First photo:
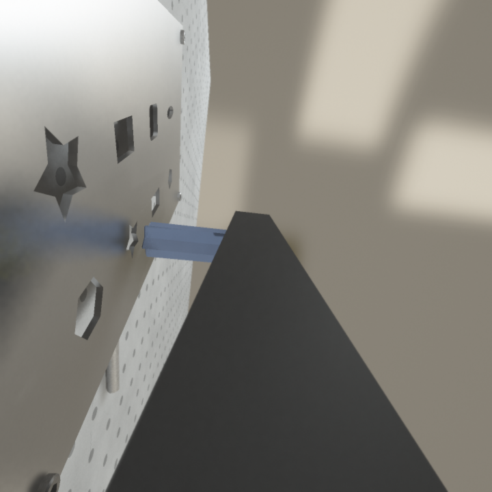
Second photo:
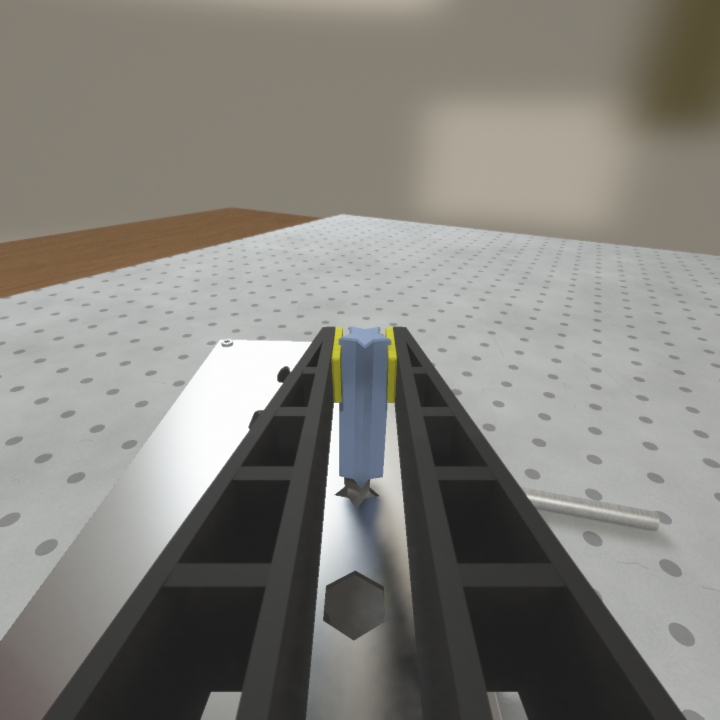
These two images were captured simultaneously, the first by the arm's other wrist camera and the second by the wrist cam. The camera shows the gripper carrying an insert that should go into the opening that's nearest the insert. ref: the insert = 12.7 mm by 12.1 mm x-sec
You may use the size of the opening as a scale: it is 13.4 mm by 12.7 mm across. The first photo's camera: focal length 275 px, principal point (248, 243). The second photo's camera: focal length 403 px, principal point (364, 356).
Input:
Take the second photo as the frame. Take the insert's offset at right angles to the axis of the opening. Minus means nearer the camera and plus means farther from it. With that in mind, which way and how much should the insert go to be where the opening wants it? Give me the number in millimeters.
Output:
-3 mm
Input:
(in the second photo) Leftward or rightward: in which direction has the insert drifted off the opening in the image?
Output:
Rightward
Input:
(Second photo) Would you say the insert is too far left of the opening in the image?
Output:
No
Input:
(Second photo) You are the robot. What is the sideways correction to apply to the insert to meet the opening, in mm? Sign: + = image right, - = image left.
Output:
-1 mm
